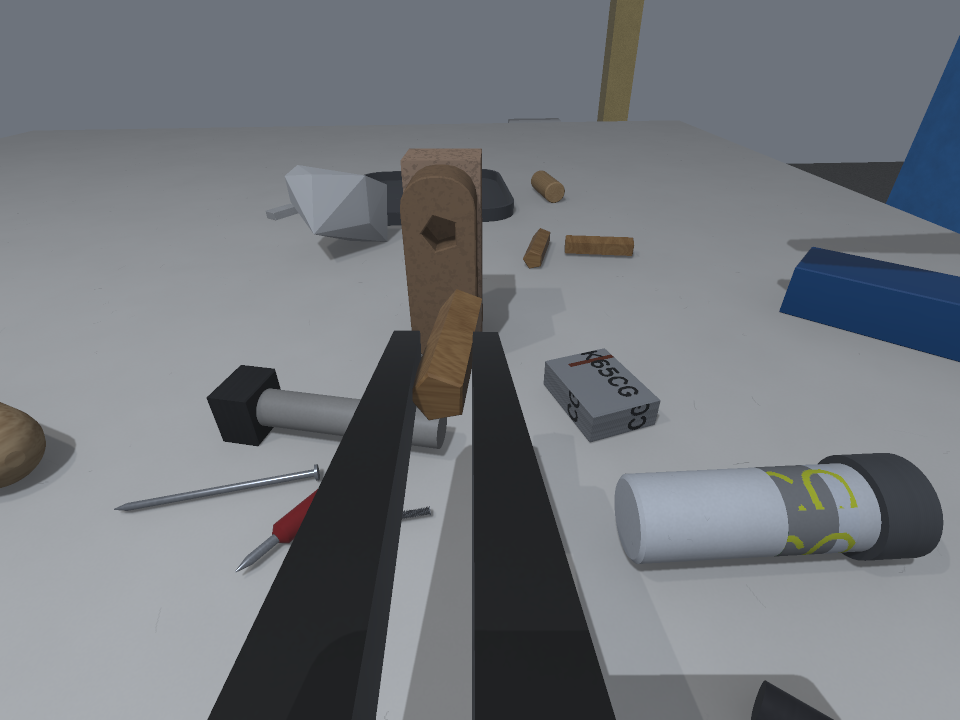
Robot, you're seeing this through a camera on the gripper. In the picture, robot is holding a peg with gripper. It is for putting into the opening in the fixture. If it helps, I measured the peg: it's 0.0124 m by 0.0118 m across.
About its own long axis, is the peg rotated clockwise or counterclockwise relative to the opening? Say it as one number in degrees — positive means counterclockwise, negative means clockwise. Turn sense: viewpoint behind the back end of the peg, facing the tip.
-2
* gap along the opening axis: 61 mm
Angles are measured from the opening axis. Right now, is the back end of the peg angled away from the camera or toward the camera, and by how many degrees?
Toward the camera, 2 degrees
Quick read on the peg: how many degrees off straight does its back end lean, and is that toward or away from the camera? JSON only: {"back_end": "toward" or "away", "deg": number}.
{"back_end": "toward", "deg": 2}
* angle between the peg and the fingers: 8 deg
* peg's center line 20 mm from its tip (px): (453, 343)
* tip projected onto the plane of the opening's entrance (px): (472, 234)
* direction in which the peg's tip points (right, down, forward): [0.10, -0.51, 0.86]
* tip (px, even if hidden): (463, 308)
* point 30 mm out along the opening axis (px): (431, 264)
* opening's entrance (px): (440, 234)
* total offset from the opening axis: 12 mm
